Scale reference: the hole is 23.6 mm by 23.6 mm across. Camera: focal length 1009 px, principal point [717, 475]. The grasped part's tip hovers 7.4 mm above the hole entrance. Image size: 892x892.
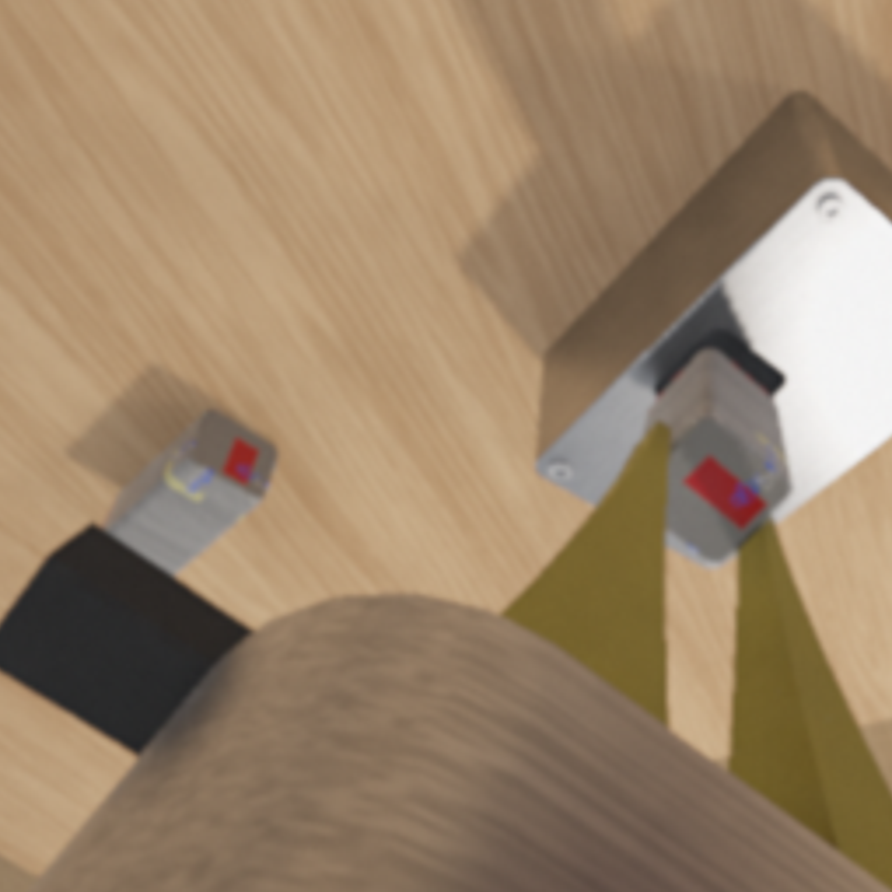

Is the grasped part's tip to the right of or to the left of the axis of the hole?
left

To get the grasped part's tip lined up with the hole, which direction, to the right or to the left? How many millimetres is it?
right, 3 mm
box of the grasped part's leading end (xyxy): [646, 347, 779, 473]
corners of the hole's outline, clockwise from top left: [646, 391], [718, 322], [795, 379], [724, 441]

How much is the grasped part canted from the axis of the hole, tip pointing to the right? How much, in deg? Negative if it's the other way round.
2

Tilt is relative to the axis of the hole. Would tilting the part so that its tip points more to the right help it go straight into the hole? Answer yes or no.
no
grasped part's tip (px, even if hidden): [712, 412]
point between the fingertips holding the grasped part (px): [704, 476]
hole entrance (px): [721, 385]
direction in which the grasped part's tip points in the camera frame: [0.00, -0.38, 0.92]
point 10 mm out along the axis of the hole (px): [725, 413]

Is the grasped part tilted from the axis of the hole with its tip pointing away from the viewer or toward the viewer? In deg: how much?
away, 21°

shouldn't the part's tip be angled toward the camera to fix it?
yes
